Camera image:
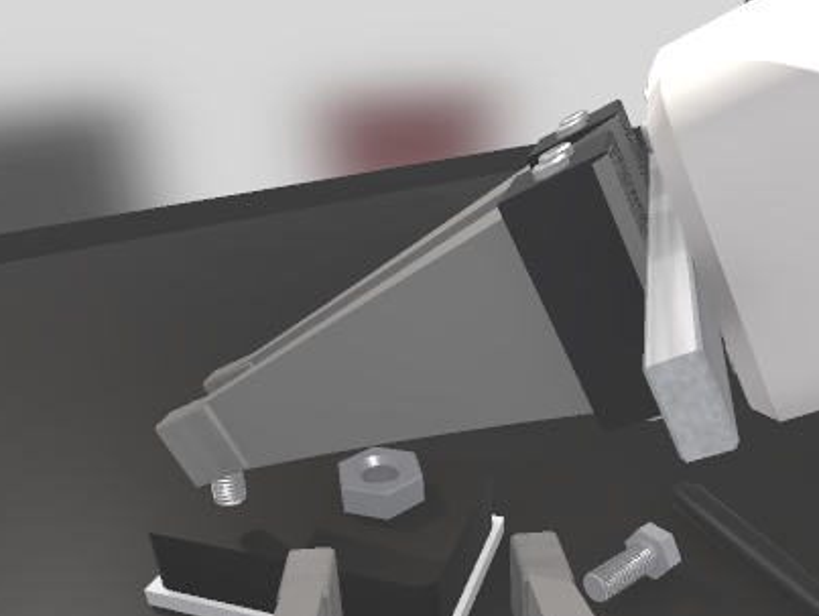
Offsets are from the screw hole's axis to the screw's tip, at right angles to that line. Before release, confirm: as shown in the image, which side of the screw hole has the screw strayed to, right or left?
Left

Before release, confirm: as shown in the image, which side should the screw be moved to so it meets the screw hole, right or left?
Right

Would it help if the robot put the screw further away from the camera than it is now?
Yes

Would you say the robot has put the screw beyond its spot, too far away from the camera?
No
